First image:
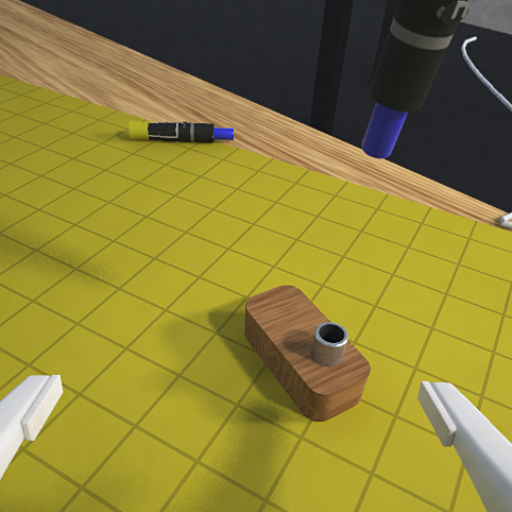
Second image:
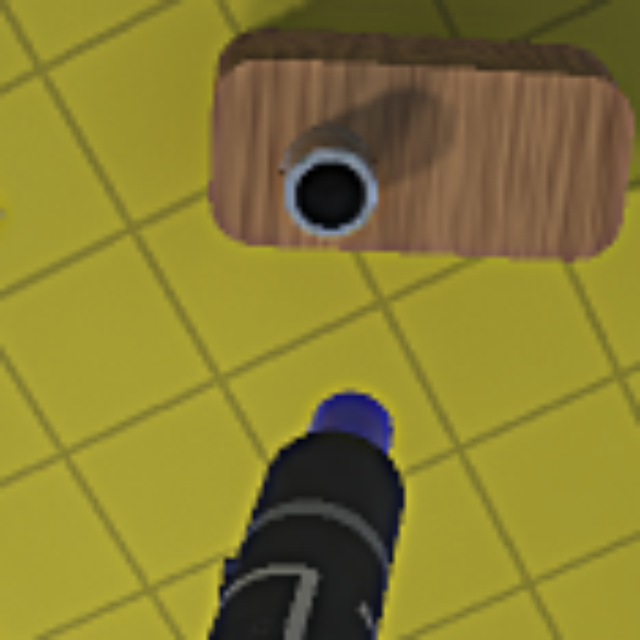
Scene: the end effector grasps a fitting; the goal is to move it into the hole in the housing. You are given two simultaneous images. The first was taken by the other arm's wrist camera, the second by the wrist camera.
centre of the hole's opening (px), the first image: (331, 333)
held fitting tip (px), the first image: (375, 149)
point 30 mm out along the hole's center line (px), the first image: (349, 260)
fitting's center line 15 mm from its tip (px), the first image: (400, 85)
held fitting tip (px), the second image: (352, 427)
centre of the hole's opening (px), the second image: (330, 195)
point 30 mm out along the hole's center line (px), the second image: (340, 289)
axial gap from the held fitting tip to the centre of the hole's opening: 62.1 mm
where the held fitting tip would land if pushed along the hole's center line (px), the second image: (330, 194)
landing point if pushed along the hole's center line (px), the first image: (331, 333)
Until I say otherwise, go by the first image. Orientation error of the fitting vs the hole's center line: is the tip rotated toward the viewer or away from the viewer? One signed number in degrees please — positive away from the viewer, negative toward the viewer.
6
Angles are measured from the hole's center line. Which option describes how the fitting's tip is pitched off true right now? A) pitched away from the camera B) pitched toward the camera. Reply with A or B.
A
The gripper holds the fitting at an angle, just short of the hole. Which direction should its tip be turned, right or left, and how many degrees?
Right, 7 degrees
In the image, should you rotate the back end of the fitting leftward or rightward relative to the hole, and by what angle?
Leftward, 7°
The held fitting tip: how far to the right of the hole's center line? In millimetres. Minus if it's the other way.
0.0
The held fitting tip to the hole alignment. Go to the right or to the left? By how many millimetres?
0.0 mm
